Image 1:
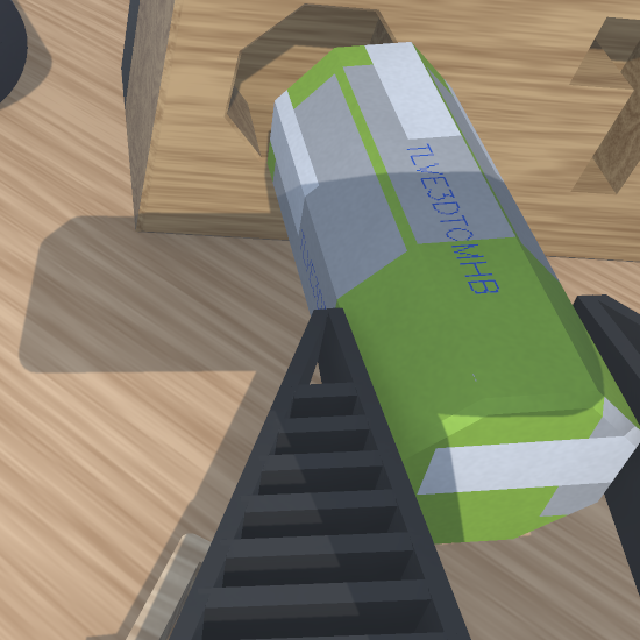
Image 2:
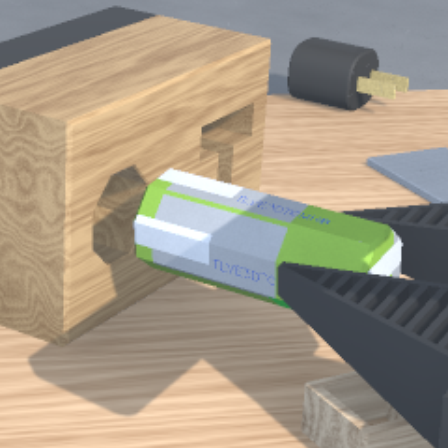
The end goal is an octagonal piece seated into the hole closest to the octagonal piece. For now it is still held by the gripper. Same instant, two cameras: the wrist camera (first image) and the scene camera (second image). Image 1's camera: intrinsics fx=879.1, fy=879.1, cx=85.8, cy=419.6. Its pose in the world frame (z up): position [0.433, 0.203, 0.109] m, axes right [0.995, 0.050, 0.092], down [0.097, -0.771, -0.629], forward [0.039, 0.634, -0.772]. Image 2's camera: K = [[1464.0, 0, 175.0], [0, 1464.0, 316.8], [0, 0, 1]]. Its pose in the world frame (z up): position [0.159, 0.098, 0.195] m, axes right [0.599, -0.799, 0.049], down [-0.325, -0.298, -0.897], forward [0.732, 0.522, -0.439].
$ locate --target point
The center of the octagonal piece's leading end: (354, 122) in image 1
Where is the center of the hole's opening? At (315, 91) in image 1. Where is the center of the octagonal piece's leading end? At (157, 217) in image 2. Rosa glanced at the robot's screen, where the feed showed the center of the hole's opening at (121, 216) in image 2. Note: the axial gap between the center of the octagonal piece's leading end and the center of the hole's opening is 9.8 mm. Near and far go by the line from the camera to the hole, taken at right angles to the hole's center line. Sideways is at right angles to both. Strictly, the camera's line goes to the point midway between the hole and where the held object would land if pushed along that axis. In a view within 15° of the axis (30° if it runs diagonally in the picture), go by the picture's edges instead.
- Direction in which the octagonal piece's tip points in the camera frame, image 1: [-0.04, -0.78, 0.63]
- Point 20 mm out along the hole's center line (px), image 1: (338, 161)
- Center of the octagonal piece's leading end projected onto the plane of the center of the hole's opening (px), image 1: (342, 89)
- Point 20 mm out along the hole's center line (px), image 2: (178, 233)

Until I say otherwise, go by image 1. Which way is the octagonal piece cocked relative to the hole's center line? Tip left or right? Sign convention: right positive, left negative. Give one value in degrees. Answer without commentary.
-1

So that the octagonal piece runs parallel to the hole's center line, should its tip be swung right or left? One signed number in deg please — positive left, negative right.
-1
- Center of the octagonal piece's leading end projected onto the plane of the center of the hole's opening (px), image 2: (130, 209)
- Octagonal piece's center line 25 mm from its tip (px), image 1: (394, 219)
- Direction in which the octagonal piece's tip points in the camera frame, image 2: [-0.85, -0.27, 0.46]
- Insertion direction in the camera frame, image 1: [-0.02, -0.78, 0.63]

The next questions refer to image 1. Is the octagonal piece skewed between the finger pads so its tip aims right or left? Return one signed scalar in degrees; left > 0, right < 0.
+1
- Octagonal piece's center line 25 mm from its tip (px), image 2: (232, 238)
